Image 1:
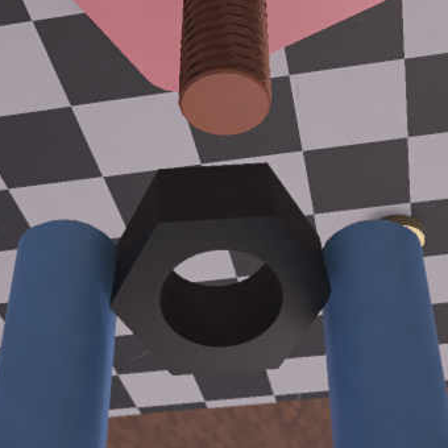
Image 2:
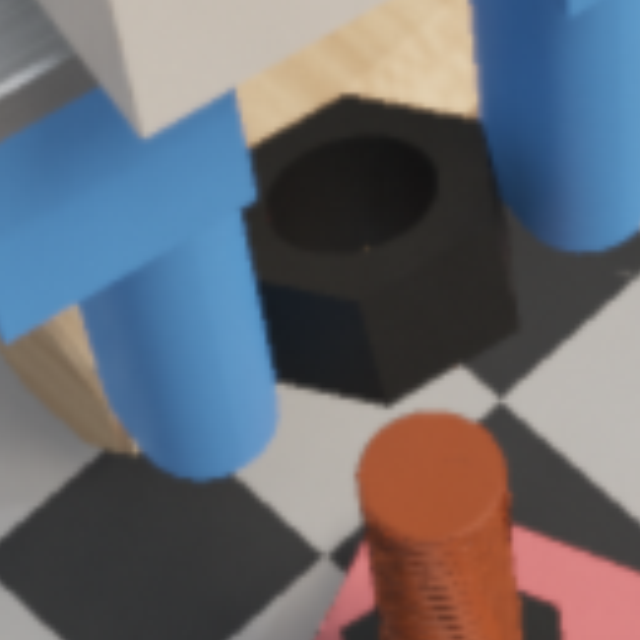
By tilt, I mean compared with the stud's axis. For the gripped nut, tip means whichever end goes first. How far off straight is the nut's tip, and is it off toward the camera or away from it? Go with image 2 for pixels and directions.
18°, toward the camera

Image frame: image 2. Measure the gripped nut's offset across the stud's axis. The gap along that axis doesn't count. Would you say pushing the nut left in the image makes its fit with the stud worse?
Yes

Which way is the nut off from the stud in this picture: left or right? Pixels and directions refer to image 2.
left

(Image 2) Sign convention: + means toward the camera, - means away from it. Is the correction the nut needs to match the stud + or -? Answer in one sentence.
The correction is +.

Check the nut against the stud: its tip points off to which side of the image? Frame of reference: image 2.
Right

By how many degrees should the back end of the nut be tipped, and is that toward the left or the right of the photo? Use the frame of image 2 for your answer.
6°, toward the right.

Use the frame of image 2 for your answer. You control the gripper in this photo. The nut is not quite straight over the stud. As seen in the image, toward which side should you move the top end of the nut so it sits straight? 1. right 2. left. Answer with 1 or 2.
1
